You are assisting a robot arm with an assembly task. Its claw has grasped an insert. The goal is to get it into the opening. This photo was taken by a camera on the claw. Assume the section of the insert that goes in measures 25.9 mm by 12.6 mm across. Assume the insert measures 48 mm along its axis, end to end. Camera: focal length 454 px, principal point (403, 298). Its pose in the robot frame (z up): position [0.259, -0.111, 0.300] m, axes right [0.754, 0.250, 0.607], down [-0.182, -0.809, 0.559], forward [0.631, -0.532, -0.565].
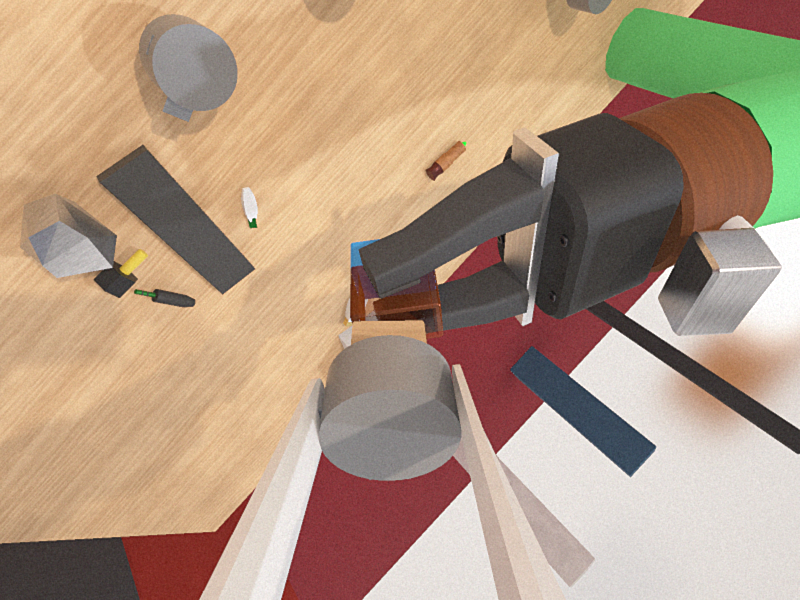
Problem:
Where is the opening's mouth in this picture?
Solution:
(398, 326)
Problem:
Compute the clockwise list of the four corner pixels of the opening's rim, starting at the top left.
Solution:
(358, 319), (433, 309), (435, 333), (365, 342)
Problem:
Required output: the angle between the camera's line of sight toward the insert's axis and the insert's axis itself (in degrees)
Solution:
39
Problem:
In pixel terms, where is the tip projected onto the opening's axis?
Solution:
(400, 345)
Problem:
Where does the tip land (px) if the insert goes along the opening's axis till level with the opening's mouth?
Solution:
(387, 314)
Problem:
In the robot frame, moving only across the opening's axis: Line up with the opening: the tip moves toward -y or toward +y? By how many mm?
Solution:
6 mm -y
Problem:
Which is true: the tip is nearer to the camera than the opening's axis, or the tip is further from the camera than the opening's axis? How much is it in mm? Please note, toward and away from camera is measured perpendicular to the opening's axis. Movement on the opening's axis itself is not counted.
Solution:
8 mm nearer
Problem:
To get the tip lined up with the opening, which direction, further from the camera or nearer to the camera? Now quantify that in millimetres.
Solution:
8 mm further
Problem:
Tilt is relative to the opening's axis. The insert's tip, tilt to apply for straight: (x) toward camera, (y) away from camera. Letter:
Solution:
x
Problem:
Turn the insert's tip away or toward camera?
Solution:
toward
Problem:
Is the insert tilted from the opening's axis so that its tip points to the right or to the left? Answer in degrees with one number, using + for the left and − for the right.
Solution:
-1
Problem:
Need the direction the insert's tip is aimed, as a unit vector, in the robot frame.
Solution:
[0.59, 0.00, -0.80]
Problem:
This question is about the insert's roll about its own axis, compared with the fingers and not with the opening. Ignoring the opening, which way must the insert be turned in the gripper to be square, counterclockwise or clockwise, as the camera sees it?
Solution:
It must be turned counterclockwise in the gripper.
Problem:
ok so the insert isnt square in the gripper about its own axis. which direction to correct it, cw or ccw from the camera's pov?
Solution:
ccw
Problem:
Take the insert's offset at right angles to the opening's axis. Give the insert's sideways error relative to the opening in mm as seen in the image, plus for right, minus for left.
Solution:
-4 mm
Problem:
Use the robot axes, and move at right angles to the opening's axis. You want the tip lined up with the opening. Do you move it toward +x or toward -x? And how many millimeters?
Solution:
6 mm +x
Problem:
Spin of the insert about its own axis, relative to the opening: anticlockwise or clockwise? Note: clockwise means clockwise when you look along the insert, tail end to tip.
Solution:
clockwise
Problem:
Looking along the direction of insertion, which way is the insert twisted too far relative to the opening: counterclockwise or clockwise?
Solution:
clockwise
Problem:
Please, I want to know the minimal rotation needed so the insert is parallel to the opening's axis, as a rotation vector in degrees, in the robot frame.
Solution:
[11, 6, 8]
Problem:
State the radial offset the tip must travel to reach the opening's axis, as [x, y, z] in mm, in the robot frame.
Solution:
[6.3, -6.5, 1.8]
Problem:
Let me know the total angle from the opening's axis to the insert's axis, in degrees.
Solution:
15
